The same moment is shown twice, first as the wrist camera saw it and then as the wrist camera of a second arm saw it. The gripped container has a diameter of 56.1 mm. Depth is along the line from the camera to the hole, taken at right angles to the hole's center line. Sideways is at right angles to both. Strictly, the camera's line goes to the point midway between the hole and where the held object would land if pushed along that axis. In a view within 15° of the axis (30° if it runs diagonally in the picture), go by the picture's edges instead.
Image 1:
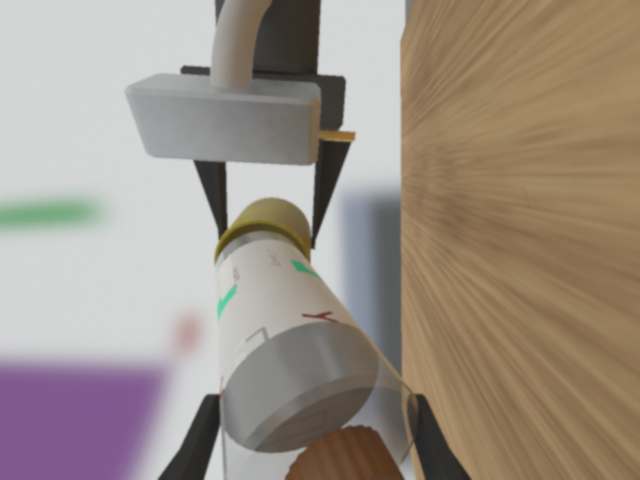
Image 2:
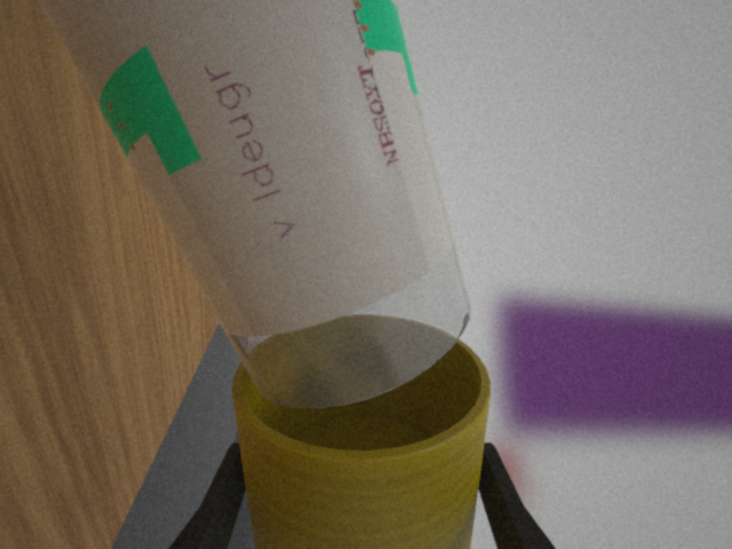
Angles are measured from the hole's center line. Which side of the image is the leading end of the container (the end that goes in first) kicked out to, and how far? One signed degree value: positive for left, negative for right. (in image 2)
-19°
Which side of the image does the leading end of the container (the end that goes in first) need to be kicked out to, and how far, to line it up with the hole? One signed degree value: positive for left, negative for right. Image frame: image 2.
19°
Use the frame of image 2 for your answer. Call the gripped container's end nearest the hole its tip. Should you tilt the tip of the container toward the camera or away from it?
toward
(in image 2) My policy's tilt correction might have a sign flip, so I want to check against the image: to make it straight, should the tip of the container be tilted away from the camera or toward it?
The tip should be tilted toward the camera.
